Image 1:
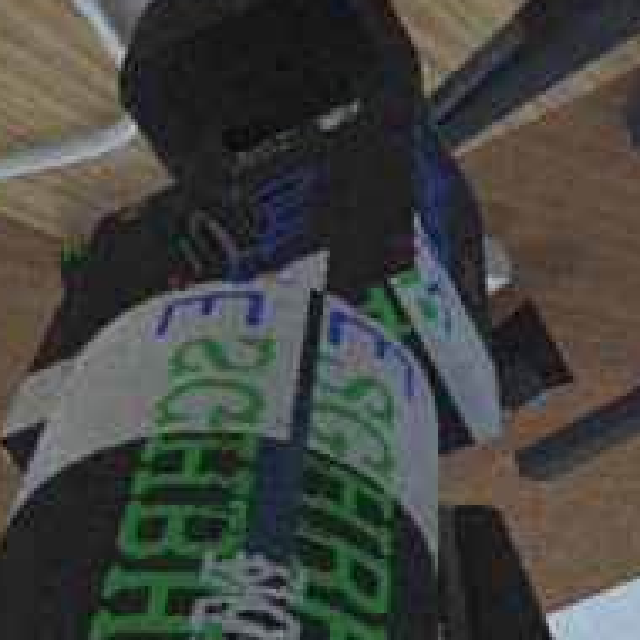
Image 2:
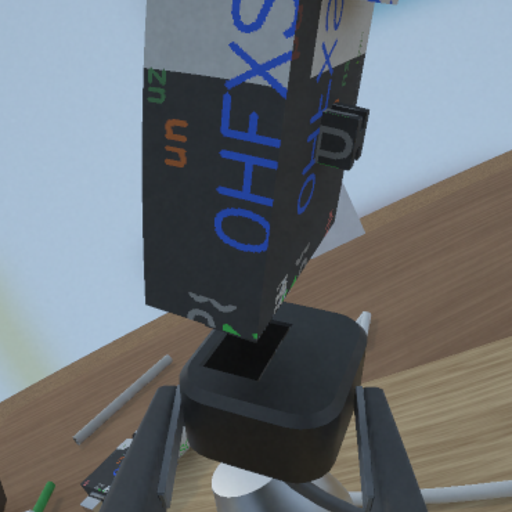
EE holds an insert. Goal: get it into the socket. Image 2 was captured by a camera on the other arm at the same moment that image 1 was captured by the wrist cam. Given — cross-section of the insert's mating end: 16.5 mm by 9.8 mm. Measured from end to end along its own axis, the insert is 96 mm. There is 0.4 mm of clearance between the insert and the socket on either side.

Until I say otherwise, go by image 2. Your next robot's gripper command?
Swing the insert's tail end 5° left and 3° away from the camera, pivoting on its tip. Then guide it straight in.
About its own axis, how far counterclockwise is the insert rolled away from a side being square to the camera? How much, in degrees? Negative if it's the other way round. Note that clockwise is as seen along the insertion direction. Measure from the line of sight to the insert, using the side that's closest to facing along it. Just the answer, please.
-19
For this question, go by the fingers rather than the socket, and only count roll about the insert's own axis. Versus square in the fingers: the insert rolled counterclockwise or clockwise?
counterclockwise
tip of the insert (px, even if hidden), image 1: (294, 171)
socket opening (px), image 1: (298, 142)
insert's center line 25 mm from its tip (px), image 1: (275, 269)
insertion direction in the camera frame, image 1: [0.06, -0.60, 0.80]
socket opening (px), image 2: (248, 343)
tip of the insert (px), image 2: (248, 310)
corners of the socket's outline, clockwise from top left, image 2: (240, 314), (289, 325), (257, 378), (202, 364)
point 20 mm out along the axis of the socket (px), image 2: (246, 248)
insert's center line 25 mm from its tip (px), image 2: (261, 180)
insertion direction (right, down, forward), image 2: [-0.03, 0.81, 0.59]
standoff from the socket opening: 8 mm
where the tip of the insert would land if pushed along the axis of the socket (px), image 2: (249, 344)
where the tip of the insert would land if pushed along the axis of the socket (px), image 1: (297, 140)
